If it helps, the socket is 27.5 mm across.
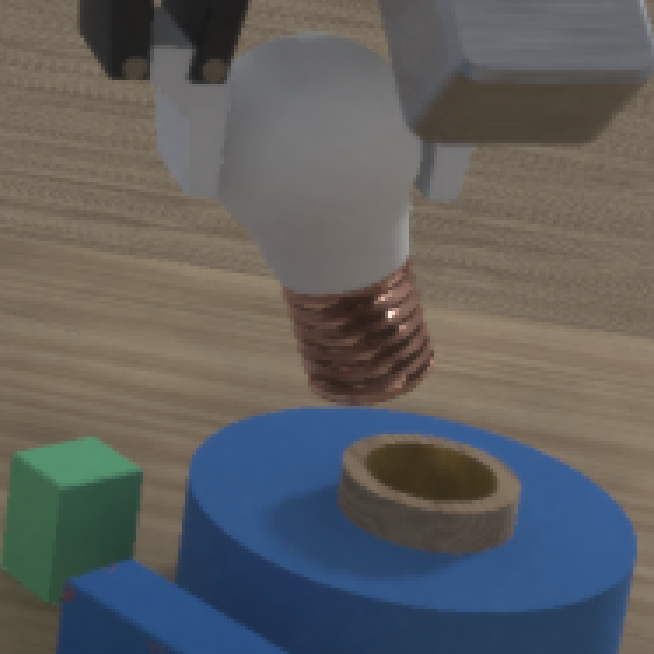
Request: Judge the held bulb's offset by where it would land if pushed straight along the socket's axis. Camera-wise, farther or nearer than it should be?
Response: Nearer
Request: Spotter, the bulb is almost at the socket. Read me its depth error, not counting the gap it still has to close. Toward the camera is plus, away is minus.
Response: +29.3 mm
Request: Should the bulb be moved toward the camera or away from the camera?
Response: away from the camera
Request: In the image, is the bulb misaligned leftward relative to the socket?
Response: Yes
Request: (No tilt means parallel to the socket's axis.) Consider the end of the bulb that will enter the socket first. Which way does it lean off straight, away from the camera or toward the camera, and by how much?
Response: Away from the camera, 8°
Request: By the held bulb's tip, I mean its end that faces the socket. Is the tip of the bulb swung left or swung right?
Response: It's swung right.
